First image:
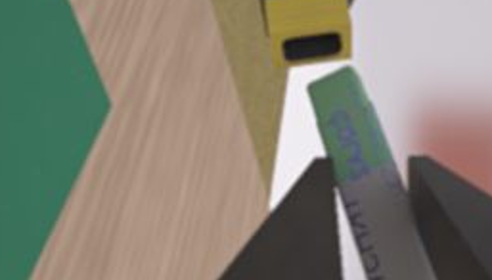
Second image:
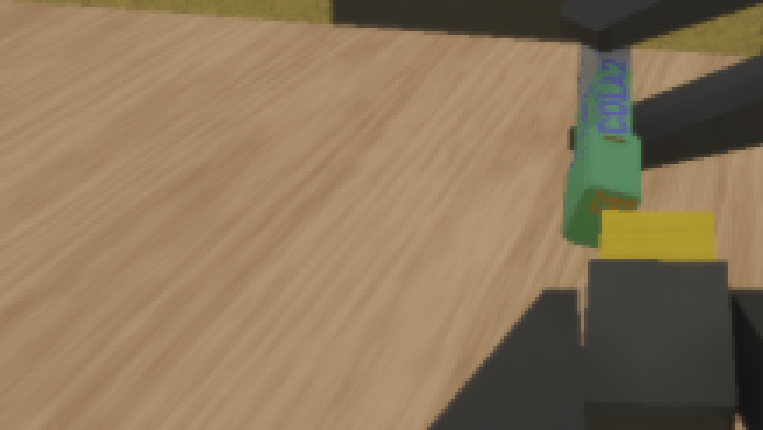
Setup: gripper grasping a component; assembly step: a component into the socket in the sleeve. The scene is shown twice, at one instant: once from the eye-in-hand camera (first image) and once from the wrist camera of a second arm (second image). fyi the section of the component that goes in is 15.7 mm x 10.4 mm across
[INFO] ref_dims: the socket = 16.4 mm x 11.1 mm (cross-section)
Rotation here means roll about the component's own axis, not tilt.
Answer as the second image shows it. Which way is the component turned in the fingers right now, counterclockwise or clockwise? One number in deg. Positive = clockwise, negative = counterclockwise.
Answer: +21
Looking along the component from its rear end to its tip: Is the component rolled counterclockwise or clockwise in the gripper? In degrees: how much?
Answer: Counterclockwise, 21°
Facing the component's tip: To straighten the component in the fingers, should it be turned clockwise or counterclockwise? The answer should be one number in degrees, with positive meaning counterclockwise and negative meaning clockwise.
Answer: +21
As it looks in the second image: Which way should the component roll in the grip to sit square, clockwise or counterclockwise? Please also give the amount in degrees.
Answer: Counterclockwise, 21°
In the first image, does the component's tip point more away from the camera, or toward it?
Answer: Away
